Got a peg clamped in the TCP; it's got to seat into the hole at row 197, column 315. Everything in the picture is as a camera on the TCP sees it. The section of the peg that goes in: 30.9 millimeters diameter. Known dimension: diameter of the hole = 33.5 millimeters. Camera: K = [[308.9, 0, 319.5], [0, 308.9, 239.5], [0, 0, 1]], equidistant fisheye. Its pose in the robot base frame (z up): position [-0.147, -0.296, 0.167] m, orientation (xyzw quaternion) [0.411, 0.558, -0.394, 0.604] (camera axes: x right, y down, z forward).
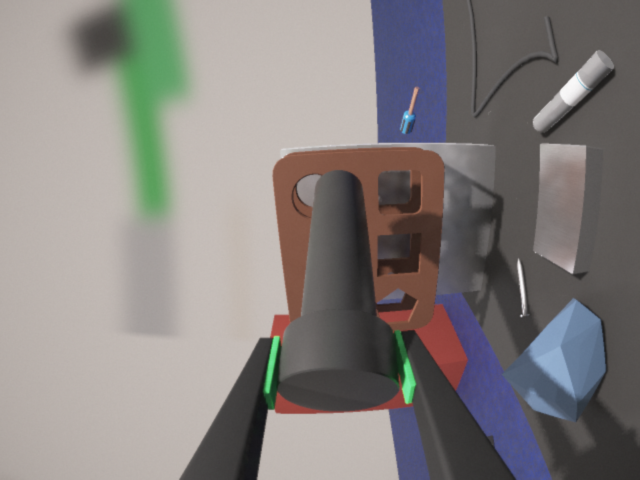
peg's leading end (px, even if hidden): (338, 189)
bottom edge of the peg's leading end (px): (338, 206)
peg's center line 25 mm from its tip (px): (339, 212)
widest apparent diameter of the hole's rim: 45 px
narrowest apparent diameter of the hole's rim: 44 px
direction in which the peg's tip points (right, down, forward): [0.05, -0.65, 0.76]

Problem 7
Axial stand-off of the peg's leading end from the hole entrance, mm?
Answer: Can't tell exactly when looking along the axis: roughly 12 to 36 mm. A side view would help.
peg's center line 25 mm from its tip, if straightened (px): (340, 198)
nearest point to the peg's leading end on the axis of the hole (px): (314, 206)
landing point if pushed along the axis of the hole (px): (337, 182)

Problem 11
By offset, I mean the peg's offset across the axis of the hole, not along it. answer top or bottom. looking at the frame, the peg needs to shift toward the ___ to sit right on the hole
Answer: bottom

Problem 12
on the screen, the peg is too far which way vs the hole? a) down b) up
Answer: b

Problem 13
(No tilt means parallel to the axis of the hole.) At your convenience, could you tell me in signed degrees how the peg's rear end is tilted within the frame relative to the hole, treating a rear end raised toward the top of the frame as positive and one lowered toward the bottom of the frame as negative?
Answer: -20°

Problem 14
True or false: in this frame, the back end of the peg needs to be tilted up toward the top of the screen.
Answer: True

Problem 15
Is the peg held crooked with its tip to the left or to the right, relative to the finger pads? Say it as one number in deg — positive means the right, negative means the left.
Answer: 3

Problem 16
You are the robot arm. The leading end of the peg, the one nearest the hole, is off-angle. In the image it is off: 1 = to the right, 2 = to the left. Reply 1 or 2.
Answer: 1

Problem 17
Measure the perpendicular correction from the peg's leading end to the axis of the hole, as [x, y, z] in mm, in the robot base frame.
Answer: [10.1, 0.0, 16.6]

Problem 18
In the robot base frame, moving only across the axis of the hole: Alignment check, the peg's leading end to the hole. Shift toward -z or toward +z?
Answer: +z

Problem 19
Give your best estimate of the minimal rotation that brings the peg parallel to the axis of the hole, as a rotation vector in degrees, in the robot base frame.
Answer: [-3, 0, 20]

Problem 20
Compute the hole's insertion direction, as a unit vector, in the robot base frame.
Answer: [0.00, -1.00, 0.00]
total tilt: 20 degrees
